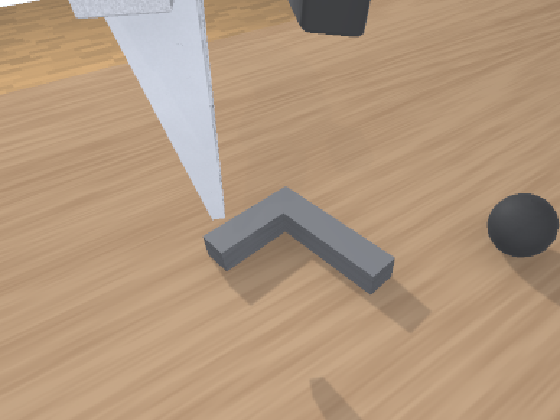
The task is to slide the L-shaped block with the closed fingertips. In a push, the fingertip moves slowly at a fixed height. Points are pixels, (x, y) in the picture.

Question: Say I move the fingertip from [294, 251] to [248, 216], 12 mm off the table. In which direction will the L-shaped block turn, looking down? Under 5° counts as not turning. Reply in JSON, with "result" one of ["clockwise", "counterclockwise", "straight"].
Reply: {"result": "clockwise"}
